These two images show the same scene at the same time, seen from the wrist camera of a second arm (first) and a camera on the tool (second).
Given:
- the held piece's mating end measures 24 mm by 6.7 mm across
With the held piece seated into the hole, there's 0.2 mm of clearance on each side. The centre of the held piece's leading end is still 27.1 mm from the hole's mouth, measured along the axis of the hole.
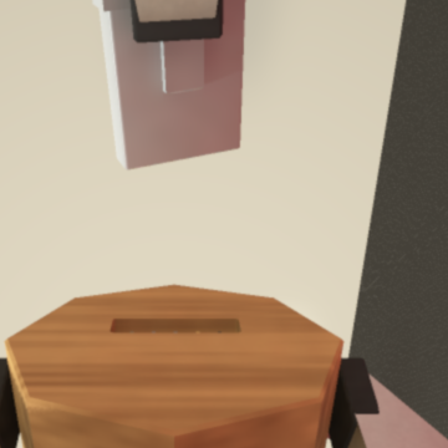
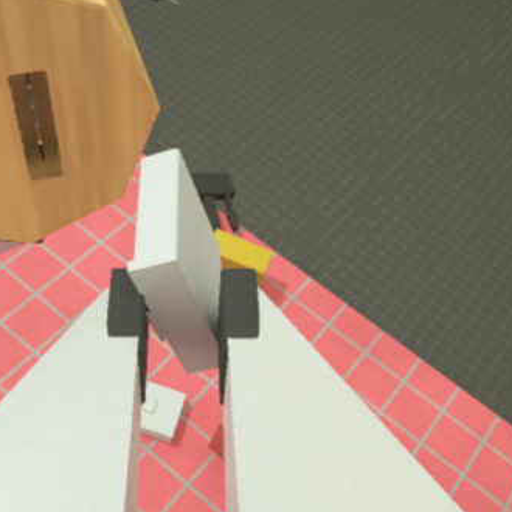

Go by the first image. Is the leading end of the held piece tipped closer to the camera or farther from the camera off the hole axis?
farther
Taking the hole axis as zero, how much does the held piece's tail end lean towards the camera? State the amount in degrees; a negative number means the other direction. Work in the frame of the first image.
+14.5
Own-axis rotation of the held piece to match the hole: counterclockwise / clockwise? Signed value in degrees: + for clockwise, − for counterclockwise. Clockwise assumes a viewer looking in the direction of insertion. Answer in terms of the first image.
+19.3
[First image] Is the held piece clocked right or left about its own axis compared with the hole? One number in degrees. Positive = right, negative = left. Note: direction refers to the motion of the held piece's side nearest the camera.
+19.3
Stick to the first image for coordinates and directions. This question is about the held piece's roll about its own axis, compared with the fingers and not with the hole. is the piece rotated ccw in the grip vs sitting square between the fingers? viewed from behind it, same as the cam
yes
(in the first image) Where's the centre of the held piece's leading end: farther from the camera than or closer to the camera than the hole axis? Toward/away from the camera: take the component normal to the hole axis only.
farther
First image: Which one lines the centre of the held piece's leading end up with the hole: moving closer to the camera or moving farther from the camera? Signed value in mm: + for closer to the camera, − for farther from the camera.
+22
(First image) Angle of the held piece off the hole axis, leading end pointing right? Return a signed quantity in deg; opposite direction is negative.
+2.7
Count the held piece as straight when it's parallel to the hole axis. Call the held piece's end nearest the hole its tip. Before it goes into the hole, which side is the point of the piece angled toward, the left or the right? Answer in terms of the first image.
It's angled toward the right.
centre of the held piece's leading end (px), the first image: (178, 153)
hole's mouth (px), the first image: (175, 325)
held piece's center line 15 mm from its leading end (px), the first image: (175, 67)
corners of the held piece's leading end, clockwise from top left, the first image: (116, 158), (227, 137), (241, 148), (125, 171)
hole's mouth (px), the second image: (37, 129)
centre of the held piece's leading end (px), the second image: (183, 206)
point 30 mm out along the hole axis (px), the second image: (59, 236)
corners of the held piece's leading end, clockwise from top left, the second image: (140, 157), (178, 146), (221, 249), (187, 257)
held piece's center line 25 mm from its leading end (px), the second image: (182, 312)
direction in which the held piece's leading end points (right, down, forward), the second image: [0.02, -0.78, 0.63]
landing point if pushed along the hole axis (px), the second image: (150, 115)
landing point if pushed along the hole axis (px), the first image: (178, 286)
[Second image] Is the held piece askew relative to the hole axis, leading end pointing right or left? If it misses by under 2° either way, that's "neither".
right
